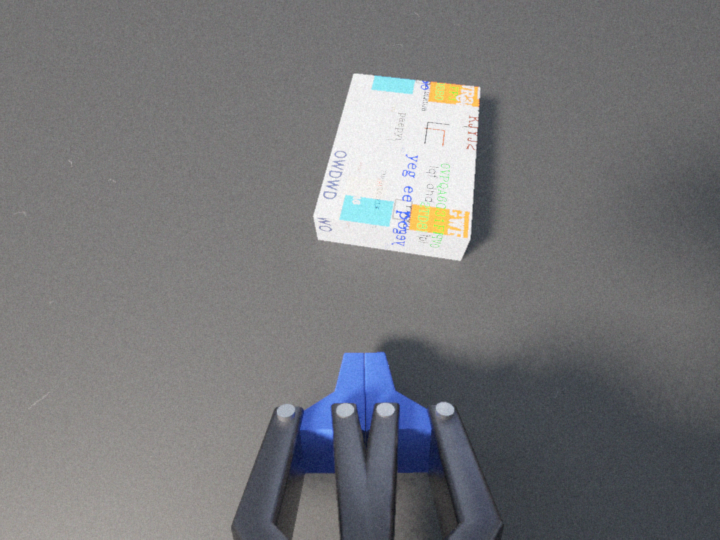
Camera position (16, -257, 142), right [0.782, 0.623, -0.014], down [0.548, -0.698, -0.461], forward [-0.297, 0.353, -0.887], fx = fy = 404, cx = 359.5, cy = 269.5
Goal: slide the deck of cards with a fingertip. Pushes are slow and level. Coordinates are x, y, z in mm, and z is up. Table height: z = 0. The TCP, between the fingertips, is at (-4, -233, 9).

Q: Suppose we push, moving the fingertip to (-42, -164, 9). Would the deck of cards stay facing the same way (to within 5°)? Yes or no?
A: Yes

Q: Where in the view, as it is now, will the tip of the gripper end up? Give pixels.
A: (395, 185)

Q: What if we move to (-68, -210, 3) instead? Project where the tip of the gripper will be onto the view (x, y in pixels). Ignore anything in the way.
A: (277, 234)

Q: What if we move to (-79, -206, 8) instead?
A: (261, 207)

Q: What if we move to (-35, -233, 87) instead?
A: (227, 161)

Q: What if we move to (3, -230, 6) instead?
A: (385, 380)
